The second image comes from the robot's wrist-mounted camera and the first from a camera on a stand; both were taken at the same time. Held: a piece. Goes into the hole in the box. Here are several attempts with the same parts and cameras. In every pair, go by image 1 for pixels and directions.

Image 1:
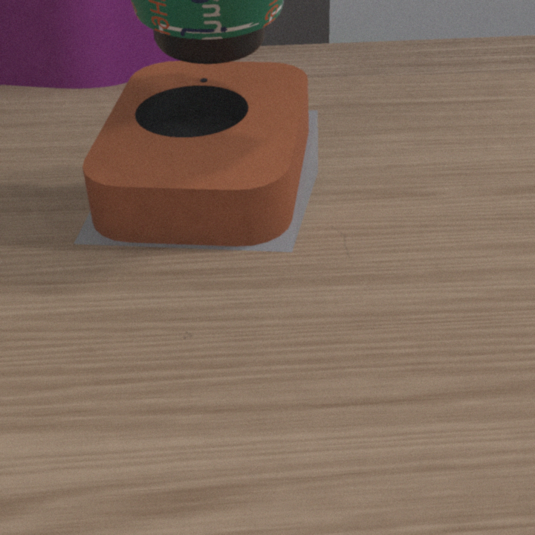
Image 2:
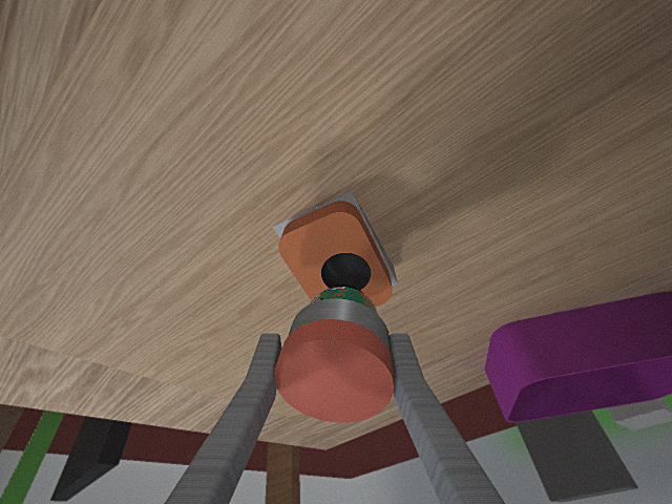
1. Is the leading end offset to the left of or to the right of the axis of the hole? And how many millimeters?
right, 6 mm

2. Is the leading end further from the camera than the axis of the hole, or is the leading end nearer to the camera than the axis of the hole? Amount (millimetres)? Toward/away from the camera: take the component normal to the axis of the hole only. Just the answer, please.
further, 7 mm

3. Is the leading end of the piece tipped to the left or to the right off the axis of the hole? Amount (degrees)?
left, 2°

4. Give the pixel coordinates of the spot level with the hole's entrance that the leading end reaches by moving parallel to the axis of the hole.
[214, 96]

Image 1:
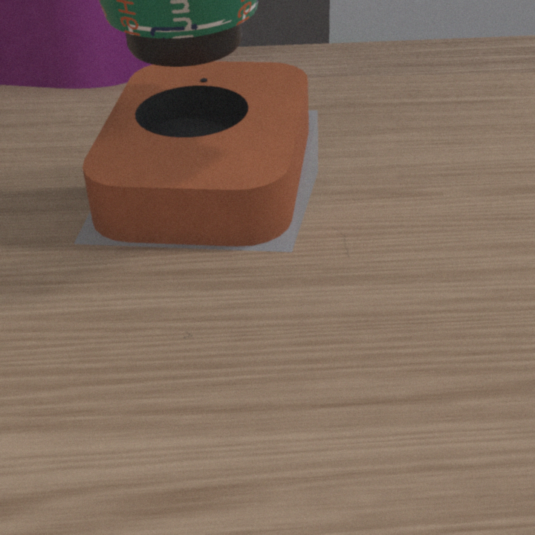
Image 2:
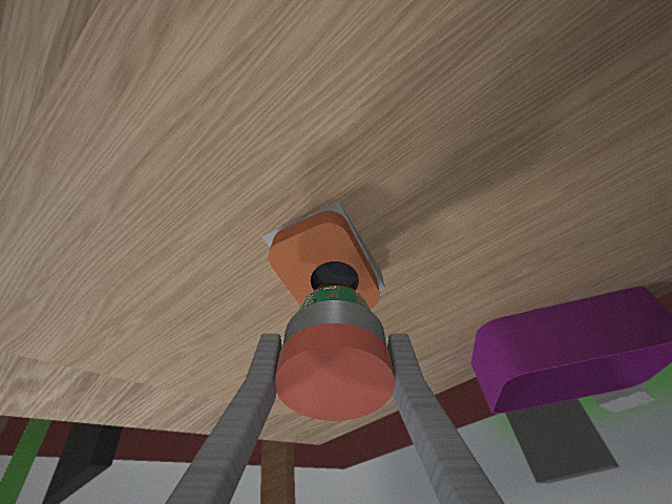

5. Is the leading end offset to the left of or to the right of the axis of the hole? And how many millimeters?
0 mm

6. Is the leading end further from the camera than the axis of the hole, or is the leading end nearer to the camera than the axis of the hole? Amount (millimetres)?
0 mm

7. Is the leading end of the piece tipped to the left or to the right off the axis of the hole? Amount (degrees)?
0°

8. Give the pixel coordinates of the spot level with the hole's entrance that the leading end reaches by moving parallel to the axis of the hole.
[191, 110]

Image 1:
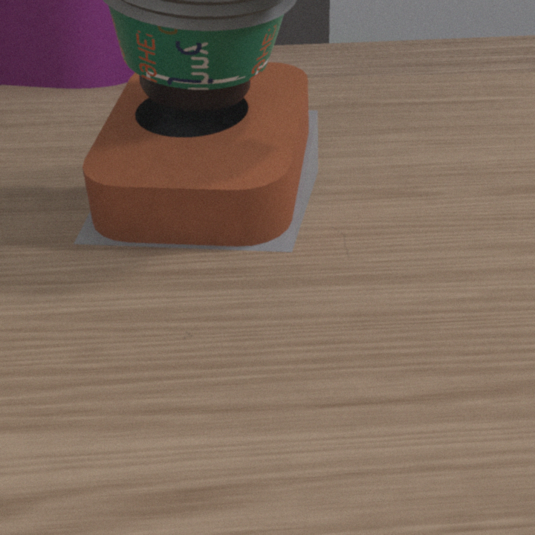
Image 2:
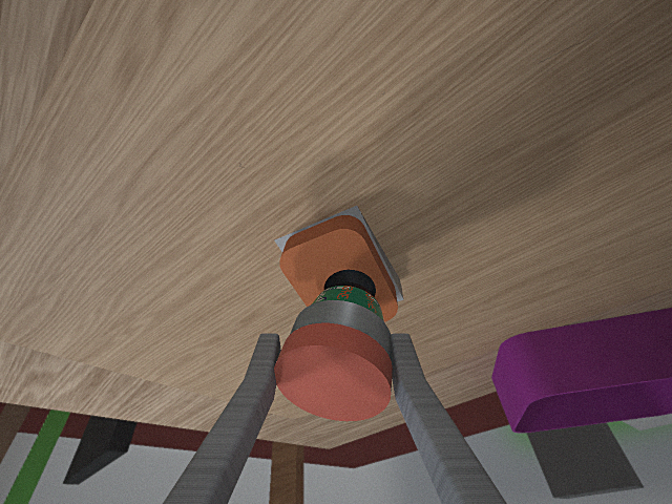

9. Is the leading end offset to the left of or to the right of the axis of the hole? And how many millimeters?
right, 1 mm

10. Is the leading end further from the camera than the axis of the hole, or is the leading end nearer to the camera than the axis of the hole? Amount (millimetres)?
further, 3 mm

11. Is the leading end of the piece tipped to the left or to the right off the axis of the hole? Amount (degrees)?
left, 6°

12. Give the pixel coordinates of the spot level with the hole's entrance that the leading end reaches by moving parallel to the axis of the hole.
[196, 105]

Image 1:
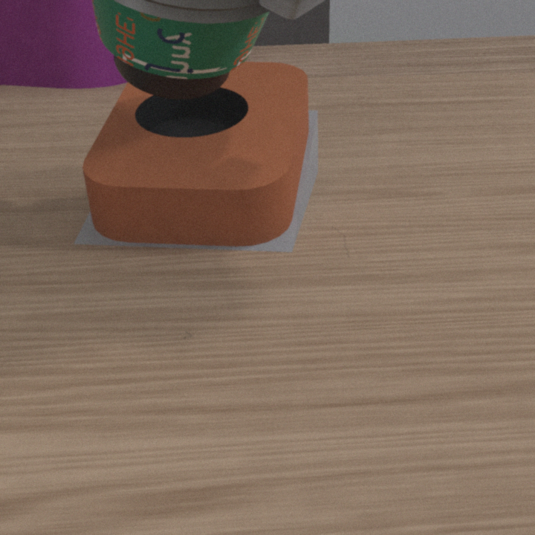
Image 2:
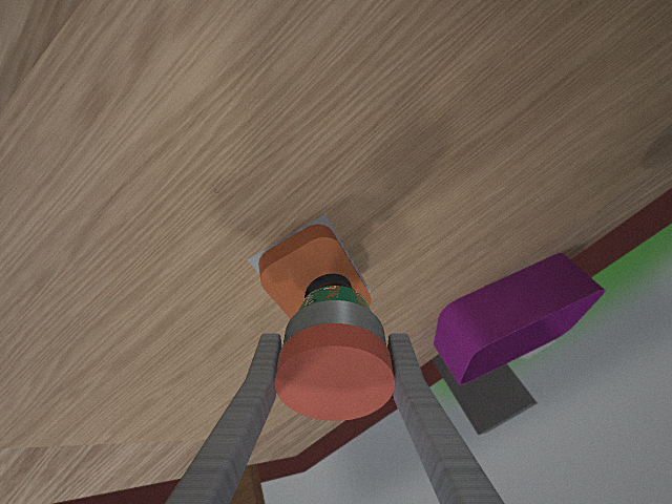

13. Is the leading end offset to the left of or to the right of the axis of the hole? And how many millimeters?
left, 4 mm

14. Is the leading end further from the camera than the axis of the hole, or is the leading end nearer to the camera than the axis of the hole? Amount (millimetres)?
nearer, 5 mm

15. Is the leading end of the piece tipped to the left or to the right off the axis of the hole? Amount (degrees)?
left, 11°

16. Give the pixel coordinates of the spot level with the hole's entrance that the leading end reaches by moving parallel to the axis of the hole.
[177, 119]
